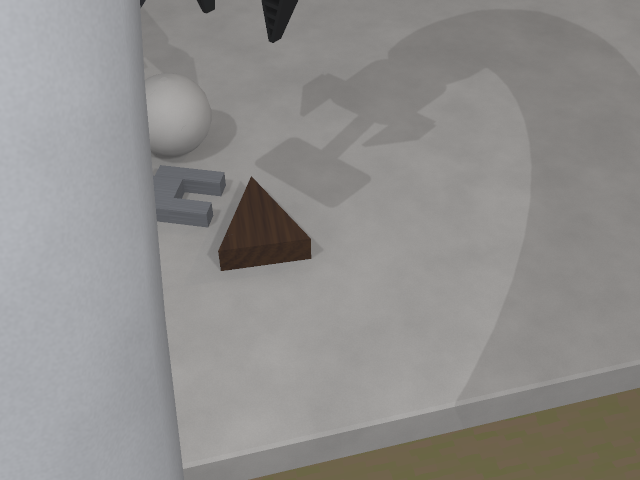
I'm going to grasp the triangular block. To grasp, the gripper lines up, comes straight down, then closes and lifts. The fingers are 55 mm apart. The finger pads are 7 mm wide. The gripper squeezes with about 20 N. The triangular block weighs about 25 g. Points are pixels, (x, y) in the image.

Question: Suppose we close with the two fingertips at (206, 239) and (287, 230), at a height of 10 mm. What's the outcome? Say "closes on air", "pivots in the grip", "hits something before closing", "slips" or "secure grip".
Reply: hits something before closing
